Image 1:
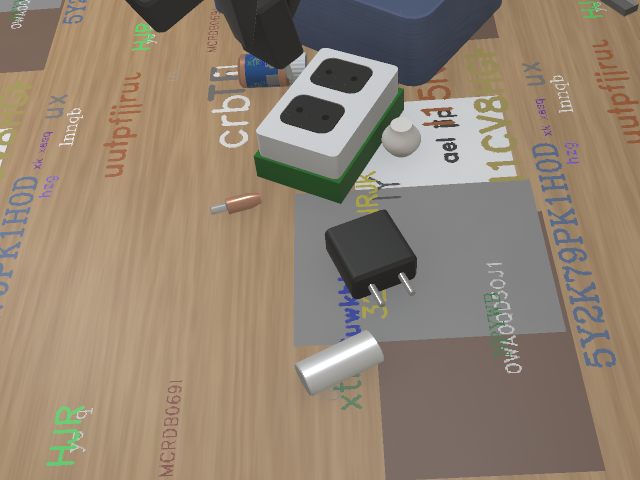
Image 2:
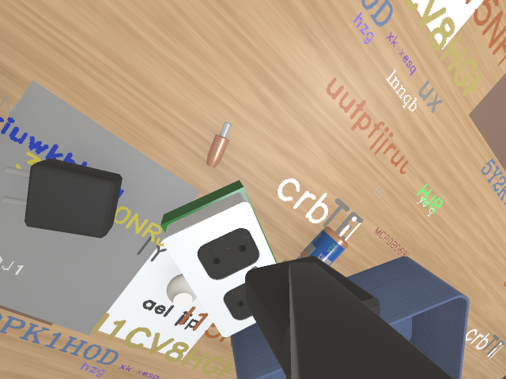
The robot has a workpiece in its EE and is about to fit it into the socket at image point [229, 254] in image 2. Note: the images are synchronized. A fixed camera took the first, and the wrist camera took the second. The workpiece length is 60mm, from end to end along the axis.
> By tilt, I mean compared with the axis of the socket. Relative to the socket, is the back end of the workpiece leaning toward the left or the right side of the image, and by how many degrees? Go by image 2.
Toward the right side, 10 degrees
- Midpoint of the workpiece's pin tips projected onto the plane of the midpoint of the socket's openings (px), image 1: (285, 103)
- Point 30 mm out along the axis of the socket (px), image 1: (308, 76)
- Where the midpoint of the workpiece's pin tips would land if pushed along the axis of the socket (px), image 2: (258, 243)
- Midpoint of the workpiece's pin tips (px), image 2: (269, 266)
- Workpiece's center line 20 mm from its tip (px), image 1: (271, 46)
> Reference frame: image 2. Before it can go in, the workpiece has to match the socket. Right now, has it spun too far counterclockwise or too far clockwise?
clockwise
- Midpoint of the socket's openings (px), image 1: (312, 113)
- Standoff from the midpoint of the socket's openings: 25.9 mm
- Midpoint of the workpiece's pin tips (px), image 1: (281, 71)
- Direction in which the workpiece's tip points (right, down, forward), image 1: [0.27, 0.63, 0.73]
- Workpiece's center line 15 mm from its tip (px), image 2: (281, 278)
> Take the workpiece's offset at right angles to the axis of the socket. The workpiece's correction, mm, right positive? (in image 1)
16.3 mm
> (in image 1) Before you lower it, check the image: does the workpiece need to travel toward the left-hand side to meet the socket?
No
